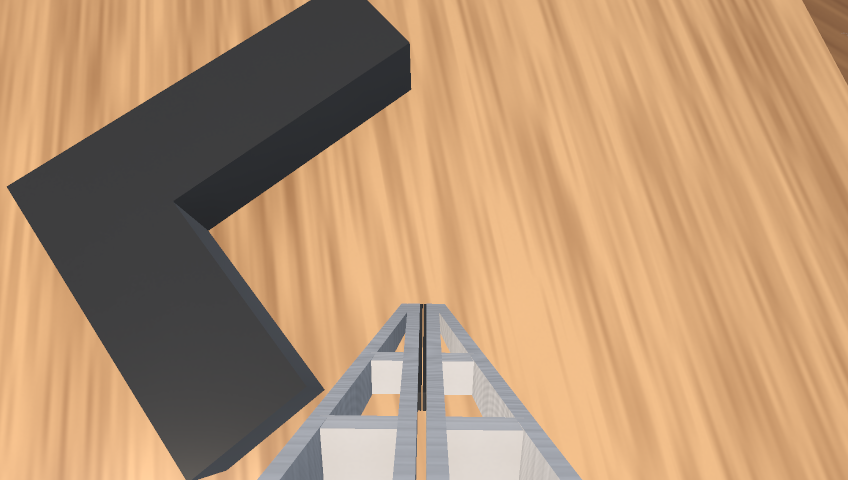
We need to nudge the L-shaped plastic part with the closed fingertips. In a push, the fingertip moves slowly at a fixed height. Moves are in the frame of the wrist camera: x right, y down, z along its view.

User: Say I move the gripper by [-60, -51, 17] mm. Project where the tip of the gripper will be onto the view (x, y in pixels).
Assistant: [214, 121]

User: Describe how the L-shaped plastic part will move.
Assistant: It slides, and turns counterclockwise by about 25° (seen from above).

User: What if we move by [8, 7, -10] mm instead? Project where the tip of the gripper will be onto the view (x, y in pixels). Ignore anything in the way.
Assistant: [457, 348]
